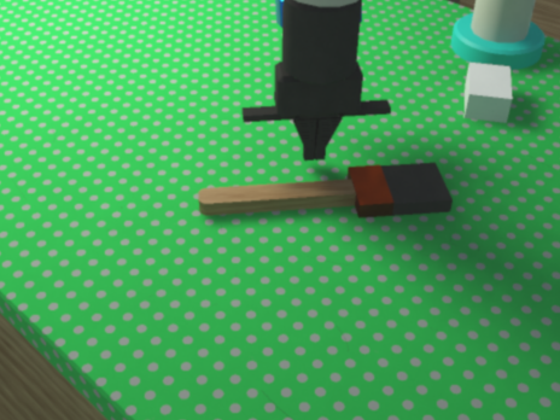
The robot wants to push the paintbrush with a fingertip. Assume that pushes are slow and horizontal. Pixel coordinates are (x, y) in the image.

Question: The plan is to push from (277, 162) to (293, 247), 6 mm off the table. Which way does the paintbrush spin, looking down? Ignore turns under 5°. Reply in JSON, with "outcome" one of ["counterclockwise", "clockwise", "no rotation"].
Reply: {"outcome": "counterclockwise"}
